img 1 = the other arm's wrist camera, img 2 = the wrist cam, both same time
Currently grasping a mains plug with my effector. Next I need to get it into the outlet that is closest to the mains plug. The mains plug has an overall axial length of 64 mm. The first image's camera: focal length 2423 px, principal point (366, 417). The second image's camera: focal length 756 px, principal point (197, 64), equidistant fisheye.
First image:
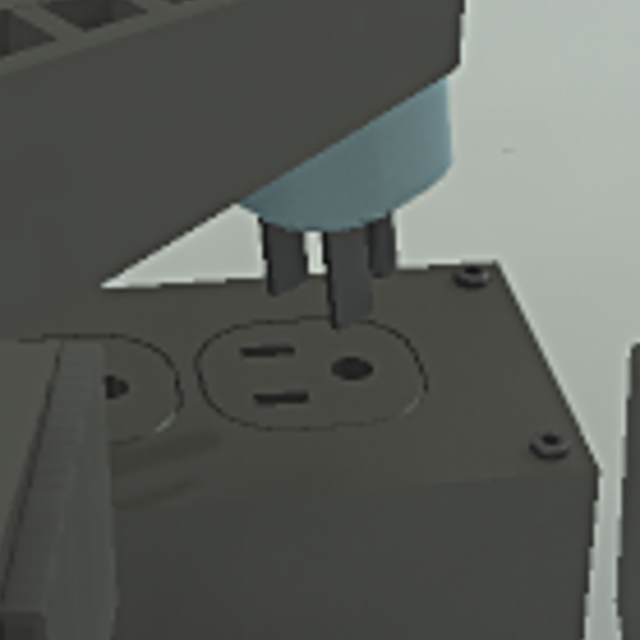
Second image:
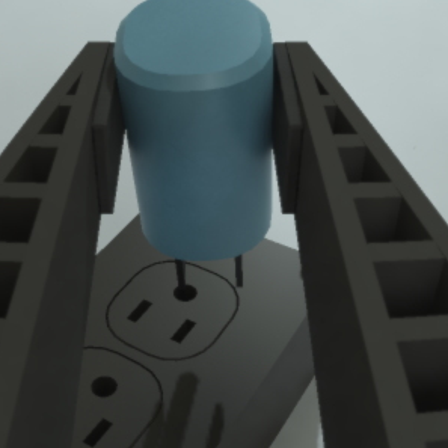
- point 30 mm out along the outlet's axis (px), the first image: (314, 180)
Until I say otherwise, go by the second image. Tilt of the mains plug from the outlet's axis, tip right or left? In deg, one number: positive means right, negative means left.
+3
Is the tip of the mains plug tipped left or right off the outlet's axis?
right
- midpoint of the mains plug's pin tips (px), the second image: (210, 260)
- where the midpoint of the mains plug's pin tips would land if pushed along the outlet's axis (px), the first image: (345, 403)
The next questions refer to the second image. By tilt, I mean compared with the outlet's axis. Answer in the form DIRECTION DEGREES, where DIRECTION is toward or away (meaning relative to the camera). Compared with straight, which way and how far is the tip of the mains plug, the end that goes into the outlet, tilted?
away 7
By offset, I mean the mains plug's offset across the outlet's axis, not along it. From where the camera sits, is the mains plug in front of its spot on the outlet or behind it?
in front
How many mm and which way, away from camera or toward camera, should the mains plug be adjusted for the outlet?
2.1 mm away from the camera.
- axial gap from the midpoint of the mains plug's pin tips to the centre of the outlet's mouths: 18.2 mm
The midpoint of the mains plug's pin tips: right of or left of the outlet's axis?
right
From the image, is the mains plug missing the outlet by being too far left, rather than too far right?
No
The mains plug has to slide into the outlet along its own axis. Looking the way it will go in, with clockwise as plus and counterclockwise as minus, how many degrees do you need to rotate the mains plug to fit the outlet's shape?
+31°
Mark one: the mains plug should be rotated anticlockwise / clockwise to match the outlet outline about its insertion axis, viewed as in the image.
clockwise
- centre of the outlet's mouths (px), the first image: (310, 371)
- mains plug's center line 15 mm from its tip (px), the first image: (338, 190)
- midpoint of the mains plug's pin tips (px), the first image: (349, 288)
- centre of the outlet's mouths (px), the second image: (172, 307)
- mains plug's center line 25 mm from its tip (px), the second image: (204, 185)
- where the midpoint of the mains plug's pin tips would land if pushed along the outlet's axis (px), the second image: (210, 312)
